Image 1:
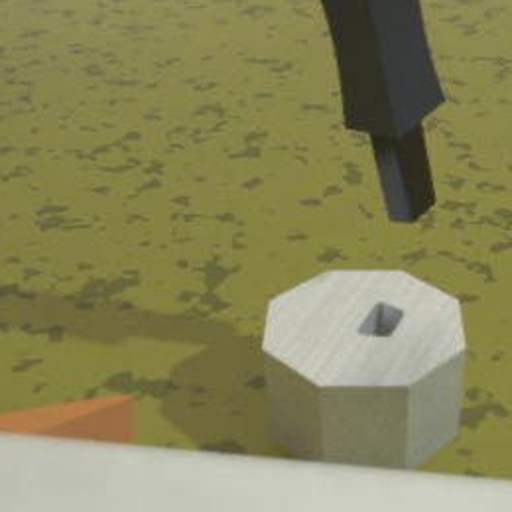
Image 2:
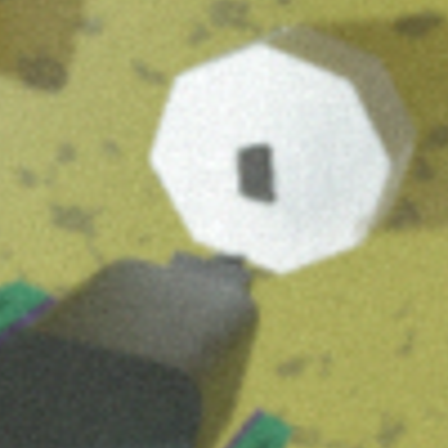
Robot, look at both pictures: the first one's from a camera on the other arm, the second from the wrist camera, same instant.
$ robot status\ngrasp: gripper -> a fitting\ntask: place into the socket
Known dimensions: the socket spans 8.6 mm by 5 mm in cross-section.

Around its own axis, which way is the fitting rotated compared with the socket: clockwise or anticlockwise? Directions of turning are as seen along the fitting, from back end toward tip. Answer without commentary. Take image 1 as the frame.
clockwise
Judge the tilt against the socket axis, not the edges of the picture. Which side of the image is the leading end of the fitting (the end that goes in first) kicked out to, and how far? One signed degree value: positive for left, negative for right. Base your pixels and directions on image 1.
-12°
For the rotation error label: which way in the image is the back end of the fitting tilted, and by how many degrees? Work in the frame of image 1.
Left, 12°
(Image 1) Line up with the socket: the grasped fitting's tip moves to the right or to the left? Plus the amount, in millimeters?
left, 4.3 mm
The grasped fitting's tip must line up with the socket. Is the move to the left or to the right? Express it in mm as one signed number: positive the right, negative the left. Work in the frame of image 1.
-4.3
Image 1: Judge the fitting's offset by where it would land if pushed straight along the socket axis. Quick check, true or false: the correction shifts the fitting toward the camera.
True
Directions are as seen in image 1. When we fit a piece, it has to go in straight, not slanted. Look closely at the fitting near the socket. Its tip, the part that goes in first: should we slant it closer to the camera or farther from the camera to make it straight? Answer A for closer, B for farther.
A
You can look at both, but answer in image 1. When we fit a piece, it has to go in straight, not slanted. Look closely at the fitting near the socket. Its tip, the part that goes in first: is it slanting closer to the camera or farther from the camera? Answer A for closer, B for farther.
B
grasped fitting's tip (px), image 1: [414, 210]
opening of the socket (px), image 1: [382, 320]
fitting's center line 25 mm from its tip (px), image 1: [379, 37]
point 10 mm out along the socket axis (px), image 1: [382, 261]
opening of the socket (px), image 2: [255, 173]
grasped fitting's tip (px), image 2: [224, 278]
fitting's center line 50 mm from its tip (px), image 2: [139, 378]
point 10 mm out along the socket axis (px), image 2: [230, 193]
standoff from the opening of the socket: 12.8 mm
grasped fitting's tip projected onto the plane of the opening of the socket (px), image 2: [256, 247]
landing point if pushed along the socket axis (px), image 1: [411, 285]
